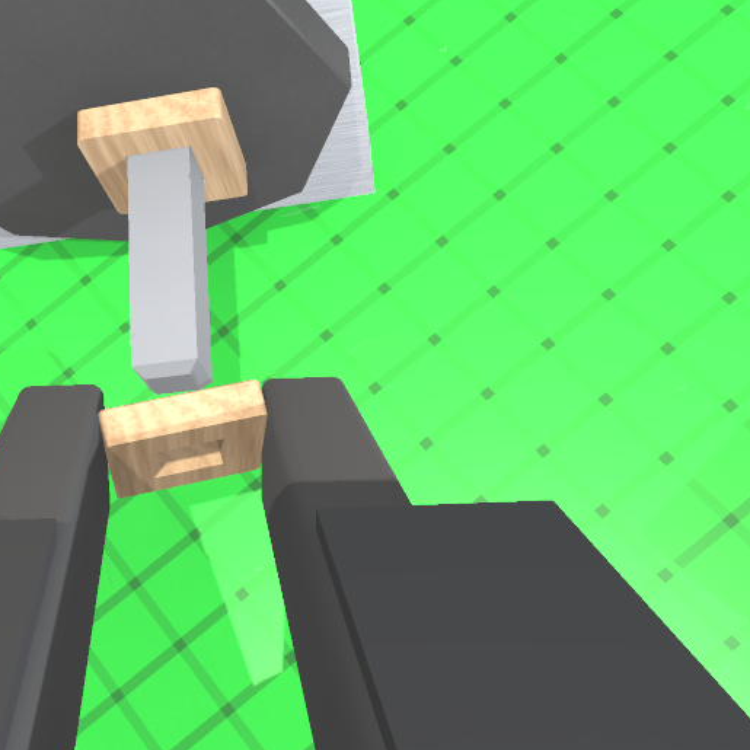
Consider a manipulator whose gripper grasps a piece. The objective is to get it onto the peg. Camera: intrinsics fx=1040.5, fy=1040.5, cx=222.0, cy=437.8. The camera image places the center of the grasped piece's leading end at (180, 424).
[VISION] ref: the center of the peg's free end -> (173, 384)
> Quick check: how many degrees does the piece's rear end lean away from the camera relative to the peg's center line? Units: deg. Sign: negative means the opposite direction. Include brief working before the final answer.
Leading end at (180, 424)
10 mm back along its center line: (196, 493)
If it were straight, that would be at (182, 495)
The difference has a component of 1.0 px towards the camera
At about 2.0 px/mm, that's 1.0 / 2.0 = 0.5 mm
Its rear end leans asin(0.5 / 10) = 3° that way, so its leading end points away from the camera
=> -3
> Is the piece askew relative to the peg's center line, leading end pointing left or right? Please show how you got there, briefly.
Leading end at (180, 424)
10 mm back along its center line: (196, 493)
If it were straight, that would be at (182, 495)
The difference has a component of 13.6 px right
At about 7.61 px/mm, that's 13.6 / 7.61 = 1.8 mm
Its rear end leans asin(1.8 / 10) = 10° that way, so its leading end points left
=> Left
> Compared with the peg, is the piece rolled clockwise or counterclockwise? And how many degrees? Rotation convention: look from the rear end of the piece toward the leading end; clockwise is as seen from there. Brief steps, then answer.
Across its leading end, its midline runs from (104, 439) to (255, 408)
Matched to the peg, that would run from (107, 445) to (254, 402)
So it's rolled about 13° clockwise
=> Clockwise, 13 degrees
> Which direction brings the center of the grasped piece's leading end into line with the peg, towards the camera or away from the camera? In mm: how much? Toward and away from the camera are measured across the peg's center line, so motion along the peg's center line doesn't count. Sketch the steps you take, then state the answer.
Leading end at (180, 424), peg at (173, 384)
Gap along the axis ≈ 5.9 mm
Pushed straight on, it lands at (178, 383)
Its miss has a component of 1.1 px towards the camera
Scale that way ≈ 2.66 px/mm
Offset = 1.1 / 2.66 = 0.4 mm
=> Away, 0.4 mm
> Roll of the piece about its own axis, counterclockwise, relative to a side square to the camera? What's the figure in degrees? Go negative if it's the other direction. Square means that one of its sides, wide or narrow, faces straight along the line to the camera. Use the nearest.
-4
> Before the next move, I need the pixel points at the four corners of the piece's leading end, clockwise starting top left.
(96, 409), (259, 376), (251, 436), (110, 465)
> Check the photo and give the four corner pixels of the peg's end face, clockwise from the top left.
(145, 379), (189, 374), (200, 389), (157, 394)
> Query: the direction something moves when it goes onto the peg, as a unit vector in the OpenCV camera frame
[-0.04, -0.95, 0.31]
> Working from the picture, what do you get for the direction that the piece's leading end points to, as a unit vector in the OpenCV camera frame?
[-0.22, -0.91, 0.35]
